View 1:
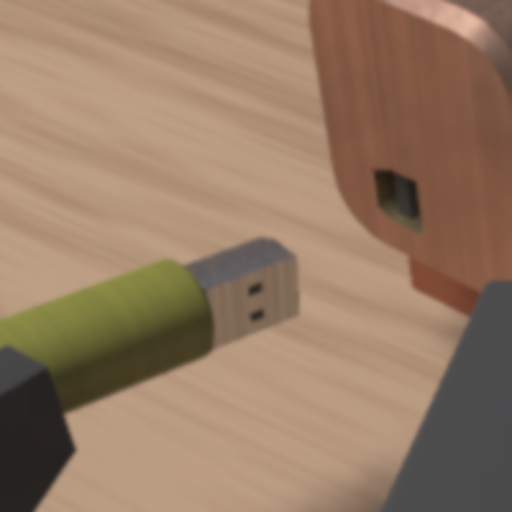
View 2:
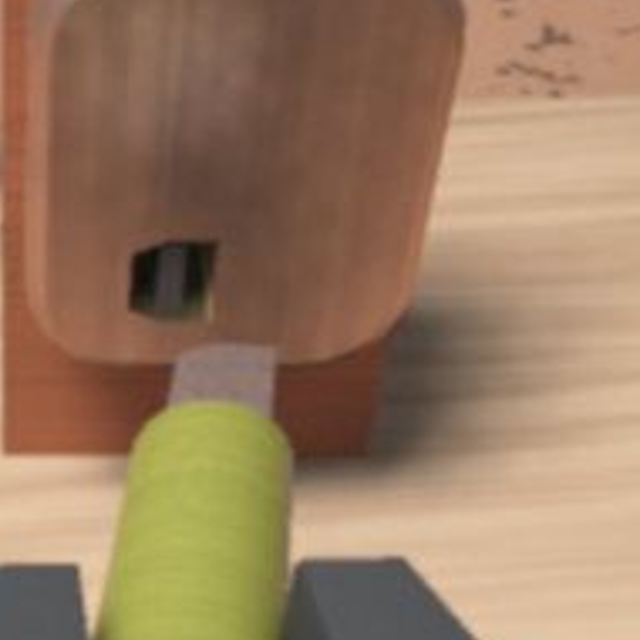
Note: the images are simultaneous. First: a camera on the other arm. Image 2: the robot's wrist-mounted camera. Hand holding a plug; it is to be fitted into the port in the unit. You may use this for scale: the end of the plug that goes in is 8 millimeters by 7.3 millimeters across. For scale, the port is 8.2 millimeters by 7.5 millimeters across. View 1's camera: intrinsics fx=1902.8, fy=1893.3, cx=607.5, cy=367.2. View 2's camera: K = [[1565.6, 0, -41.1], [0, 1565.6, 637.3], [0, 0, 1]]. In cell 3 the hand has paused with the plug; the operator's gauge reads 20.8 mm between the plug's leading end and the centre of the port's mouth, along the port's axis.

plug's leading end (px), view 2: (222, 389)
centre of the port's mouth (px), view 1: (397, 198)
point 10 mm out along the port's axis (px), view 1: (338, 239)
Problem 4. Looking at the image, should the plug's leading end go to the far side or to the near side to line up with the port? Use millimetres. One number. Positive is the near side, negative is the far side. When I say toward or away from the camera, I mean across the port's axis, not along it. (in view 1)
-4.0
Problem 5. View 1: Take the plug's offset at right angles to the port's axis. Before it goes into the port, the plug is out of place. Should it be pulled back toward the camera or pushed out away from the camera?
Pushed out
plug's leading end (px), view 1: (281, 270)
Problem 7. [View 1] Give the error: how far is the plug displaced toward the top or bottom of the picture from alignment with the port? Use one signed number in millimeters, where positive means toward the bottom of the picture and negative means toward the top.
-0.8 mm
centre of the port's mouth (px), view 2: (171, 282)
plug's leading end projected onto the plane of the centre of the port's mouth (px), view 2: (201, 249)
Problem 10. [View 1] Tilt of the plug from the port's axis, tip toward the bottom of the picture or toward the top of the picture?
down
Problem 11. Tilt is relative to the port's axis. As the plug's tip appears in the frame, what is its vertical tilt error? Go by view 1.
Tip tilted down
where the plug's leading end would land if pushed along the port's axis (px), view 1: (408, 183)
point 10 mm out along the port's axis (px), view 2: (179, 346)
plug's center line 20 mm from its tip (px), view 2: (204, 526)
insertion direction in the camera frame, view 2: [0.03, -0.70, 0.71]
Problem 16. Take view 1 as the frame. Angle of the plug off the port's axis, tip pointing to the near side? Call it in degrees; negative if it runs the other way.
1
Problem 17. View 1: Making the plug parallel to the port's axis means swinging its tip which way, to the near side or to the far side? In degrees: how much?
1° to the far side
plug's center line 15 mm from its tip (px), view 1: (164, 316)
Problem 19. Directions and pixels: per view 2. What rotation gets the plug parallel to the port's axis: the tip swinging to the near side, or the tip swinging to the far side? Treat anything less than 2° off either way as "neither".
near side
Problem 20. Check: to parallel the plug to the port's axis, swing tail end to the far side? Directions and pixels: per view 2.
yes
